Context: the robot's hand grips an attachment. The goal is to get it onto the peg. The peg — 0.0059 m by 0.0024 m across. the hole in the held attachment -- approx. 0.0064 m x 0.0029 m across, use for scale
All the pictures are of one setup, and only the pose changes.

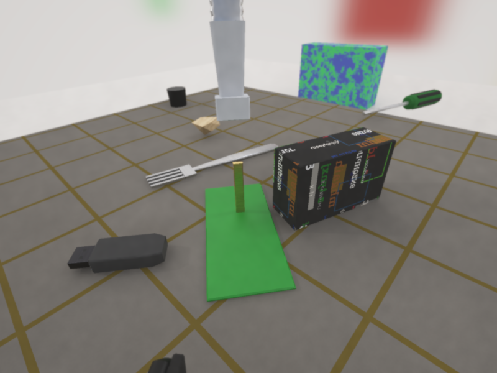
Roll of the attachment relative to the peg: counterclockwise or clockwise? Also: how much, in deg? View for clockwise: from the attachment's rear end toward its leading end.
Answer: Clockwise, 1°

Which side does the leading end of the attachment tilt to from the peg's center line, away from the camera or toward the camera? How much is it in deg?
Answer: Toward, 7°

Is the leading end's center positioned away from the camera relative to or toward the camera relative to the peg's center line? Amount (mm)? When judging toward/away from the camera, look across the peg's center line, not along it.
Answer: Toward, 1.1 mm
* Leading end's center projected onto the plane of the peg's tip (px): [235, 163]

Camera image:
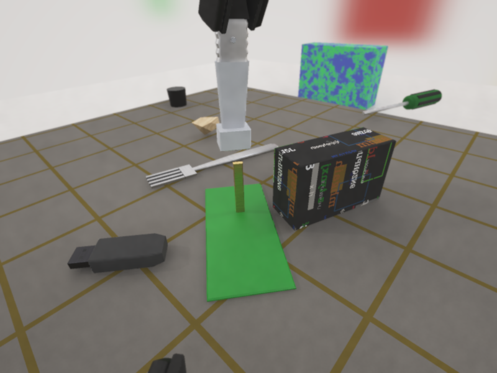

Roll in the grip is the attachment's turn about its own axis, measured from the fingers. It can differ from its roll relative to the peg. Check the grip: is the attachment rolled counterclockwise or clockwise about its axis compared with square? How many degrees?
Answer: Clockwise, 26°

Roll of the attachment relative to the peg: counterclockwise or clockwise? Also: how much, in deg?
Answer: Counterclockwise, 6°

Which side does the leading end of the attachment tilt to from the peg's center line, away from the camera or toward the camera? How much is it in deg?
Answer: 0°
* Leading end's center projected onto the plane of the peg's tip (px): [234, 162]
